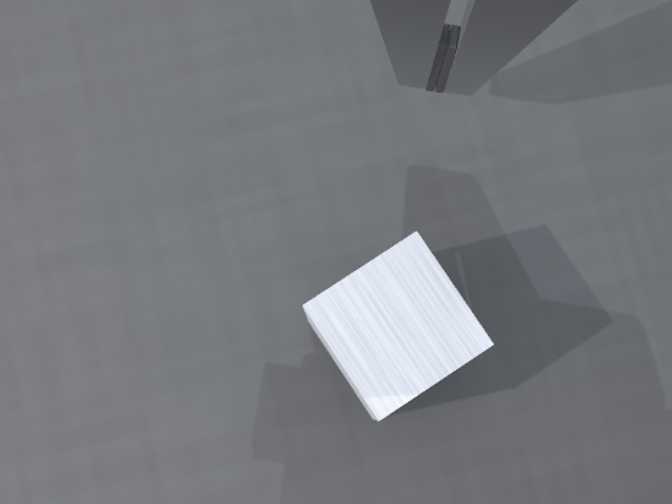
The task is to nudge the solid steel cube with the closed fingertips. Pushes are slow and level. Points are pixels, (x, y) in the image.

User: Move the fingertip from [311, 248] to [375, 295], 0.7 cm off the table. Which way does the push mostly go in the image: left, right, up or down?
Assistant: right

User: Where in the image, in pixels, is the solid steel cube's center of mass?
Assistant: [392, 332]

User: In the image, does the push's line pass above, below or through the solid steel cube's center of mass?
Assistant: Above it

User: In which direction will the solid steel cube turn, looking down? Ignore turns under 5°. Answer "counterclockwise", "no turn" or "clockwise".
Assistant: clockwise
